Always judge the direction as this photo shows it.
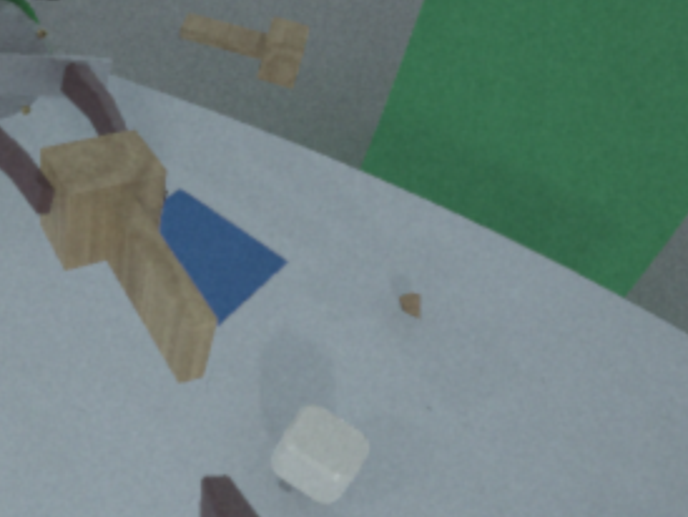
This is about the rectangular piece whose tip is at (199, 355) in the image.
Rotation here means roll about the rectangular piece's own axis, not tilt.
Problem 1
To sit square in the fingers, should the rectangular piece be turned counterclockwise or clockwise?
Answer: clockwise
